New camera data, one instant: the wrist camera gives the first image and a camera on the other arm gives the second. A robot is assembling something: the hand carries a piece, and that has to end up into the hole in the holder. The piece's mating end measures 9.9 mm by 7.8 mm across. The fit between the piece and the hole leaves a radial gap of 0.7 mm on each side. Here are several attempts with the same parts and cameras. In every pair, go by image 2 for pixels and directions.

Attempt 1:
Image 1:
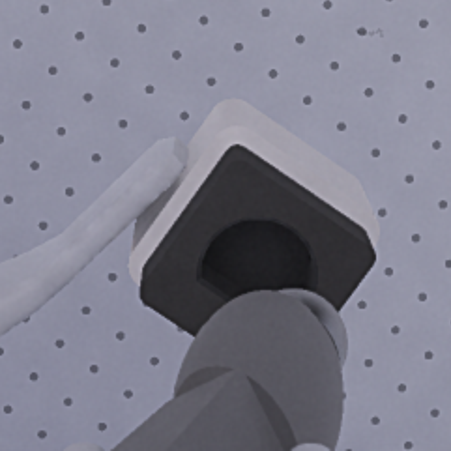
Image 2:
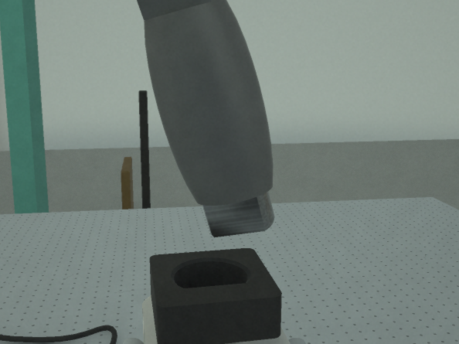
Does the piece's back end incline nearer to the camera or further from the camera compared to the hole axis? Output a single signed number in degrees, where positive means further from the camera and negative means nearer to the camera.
-2
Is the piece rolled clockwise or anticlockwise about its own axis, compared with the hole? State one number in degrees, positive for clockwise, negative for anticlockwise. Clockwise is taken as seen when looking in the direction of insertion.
+26
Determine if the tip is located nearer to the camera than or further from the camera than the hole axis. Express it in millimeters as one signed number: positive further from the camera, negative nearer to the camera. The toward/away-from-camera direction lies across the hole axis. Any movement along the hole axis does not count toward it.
0
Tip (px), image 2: (243, 226)
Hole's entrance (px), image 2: (210, 273)
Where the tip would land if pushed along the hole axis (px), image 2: (242, 274)

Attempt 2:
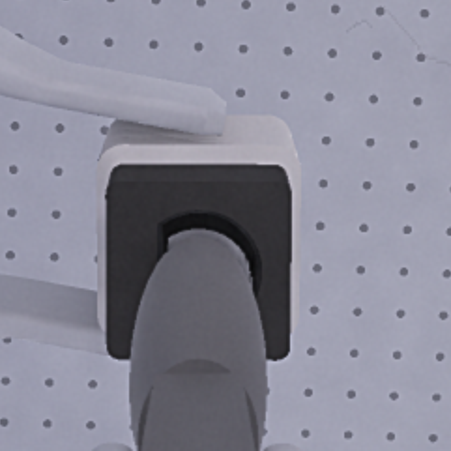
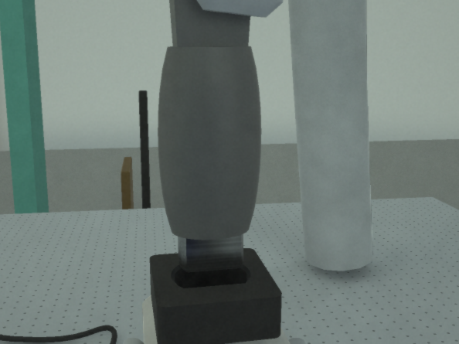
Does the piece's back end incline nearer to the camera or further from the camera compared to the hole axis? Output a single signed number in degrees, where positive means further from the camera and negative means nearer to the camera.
0
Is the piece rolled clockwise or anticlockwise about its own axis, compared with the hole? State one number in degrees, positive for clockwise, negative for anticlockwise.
0
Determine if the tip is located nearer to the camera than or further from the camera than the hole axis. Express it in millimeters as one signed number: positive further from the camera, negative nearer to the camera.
0
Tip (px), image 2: (210, 262)
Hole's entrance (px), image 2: (210, 273)
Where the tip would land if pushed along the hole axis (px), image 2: (210, 273)

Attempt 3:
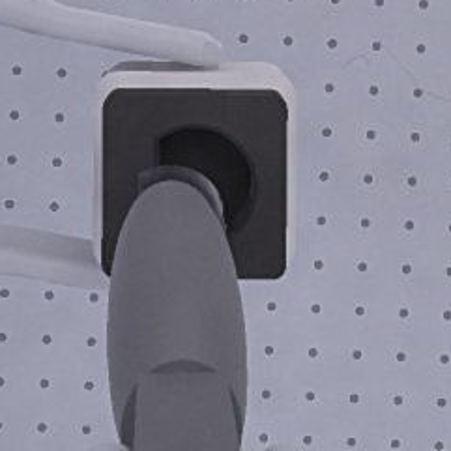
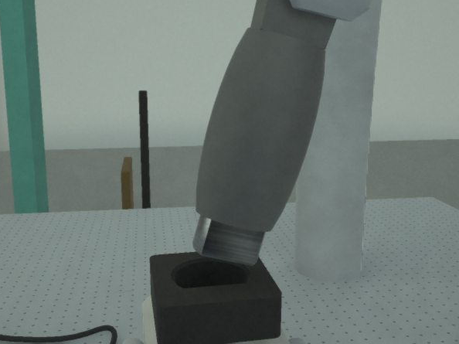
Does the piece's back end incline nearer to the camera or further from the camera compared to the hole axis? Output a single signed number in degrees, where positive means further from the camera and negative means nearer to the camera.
+6
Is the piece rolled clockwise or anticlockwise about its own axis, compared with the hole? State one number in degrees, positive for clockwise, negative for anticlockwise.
0
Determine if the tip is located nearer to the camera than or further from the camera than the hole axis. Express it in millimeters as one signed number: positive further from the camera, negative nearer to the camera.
-2
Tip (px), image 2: (223, 254)
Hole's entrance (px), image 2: (210, 273)
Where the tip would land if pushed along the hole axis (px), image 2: (223, 279)
